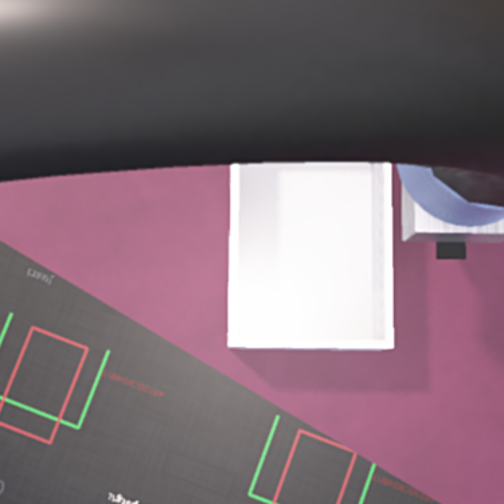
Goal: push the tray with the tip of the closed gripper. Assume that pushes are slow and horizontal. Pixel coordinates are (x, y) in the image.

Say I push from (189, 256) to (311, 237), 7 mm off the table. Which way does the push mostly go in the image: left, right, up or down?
right

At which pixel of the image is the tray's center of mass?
(306, 235)

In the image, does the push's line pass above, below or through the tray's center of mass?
Through it

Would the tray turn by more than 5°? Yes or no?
No
